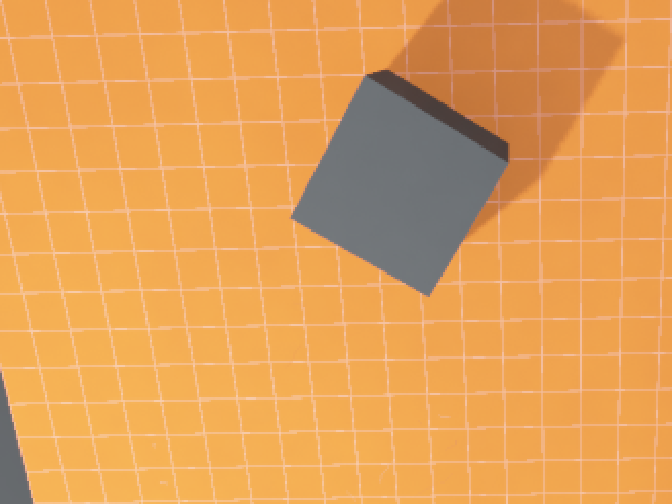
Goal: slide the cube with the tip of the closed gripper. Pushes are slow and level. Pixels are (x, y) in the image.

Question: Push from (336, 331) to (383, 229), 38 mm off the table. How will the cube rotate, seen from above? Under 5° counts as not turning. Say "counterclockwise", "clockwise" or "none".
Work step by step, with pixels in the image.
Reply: In the image, it goes mostly up.
The center of mass is at (407, 178). Projected to the push's height, it's at (403, 183).
The push's line passes through the center of mass.
Pushing up, through the center of mass, slides it with almost no turn.
Answer: none
